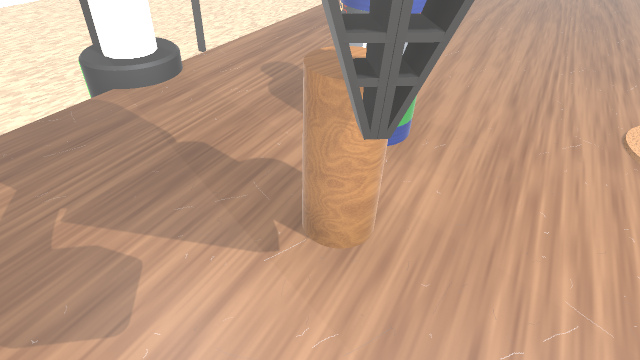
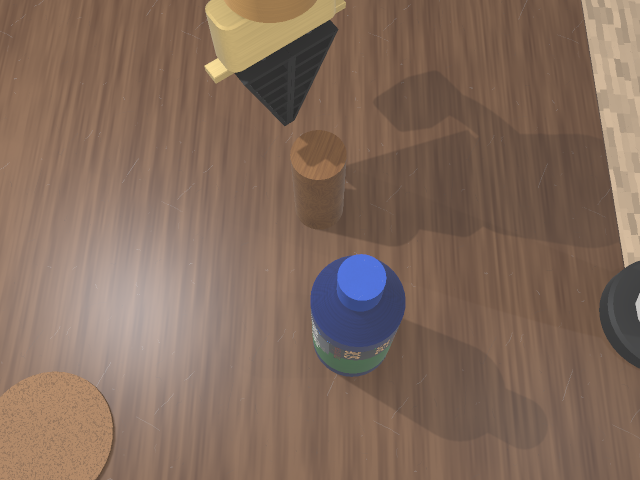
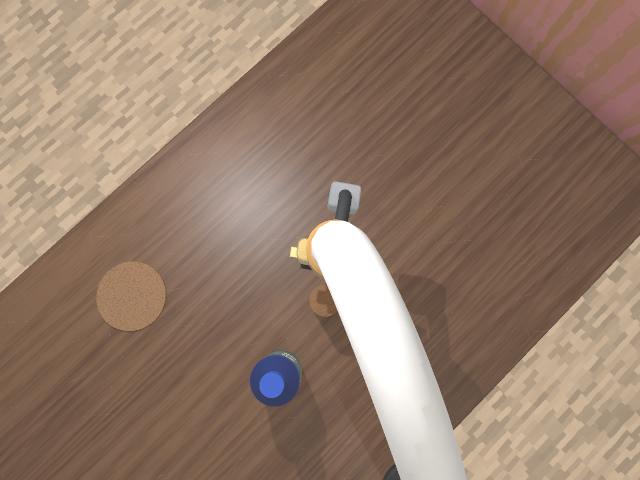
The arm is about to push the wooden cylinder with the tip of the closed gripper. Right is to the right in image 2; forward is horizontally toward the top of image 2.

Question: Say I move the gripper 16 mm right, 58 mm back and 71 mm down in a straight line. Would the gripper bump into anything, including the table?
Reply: Yes.
